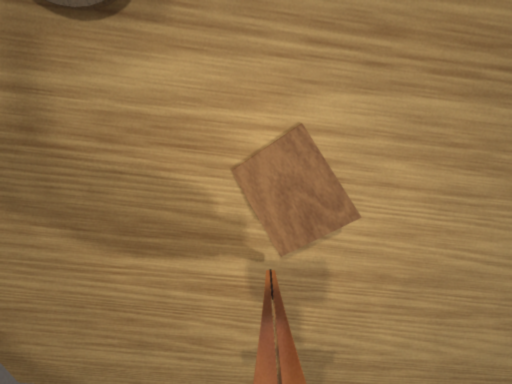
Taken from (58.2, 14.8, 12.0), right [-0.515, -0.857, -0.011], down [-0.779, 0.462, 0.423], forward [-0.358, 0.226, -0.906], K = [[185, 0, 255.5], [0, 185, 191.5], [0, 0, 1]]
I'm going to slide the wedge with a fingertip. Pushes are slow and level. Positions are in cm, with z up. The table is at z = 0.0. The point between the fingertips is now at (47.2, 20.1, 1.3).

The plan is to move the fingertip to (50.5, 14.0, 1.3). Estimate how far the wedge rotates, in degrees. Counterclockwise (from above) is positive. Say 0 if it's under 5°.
13

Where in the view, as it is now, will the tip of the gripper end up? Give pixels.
(326, 208)

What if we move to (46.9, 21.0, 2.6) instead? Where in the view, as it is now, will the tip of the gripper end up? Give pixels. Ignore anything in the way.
(263, 294)
